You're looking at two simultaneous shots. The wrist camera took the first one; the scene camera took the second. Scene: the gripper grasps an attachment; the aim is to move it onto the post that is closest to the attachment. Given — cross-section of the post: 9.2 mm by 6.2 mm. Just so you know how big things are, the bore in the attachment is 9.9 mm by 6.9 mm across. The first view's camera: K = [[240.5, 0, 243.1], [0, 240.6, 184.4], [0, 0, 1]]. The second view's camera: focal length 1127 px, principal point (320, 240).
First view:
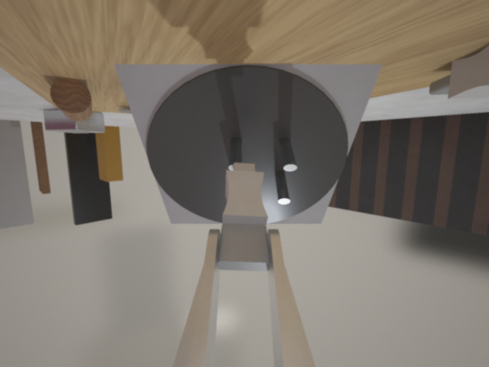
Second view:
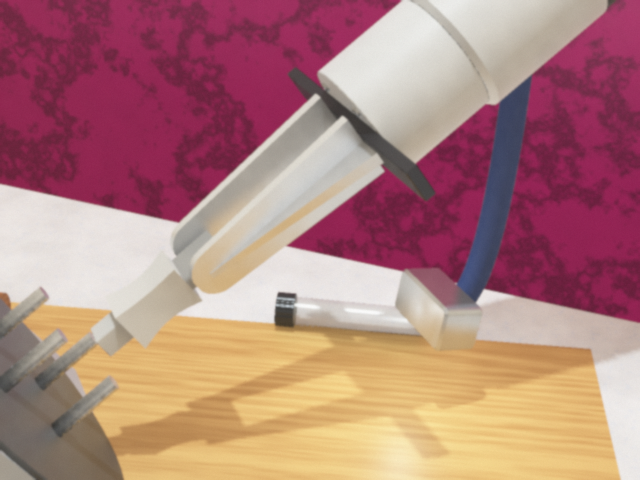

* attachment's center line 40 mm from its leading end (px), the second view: (167, 287)
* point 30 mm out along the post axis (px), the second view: (143, 296)
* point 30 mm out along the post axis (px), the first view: (233, 200)
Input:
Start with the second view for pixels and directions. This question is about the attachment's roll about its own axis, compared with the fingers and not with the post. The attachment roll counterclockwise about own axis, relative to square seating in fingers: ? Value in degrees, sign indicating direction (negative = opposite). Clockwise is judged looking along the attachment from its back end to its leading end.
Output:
-4
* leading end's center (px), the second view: (100, 342)
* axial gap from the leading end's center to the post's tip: 0.2 cm
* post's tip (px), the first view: (235, 167)
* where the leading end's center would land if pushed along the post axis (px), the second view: (97, 345)
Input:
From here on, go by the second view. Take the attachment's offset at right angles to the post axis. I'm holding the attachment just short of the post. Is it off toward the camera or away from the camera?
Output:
It's off toward the camera.
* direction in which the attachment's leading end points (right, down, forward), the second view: [-0.77, 0.64, -0.03]
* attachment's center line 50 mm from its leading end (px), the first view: (243, 230)
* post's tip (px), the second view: (93, 338)
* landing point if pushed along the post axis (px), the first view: (243, 167)
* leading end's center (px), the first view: (243, 169)
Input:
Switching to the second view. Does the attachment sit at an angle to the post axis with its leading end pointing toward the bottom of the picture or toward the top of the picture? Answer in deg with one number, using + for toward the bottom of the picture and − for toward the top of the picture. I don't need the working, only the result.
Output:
0
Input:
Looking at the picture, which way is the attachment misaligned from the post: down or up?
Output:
Down
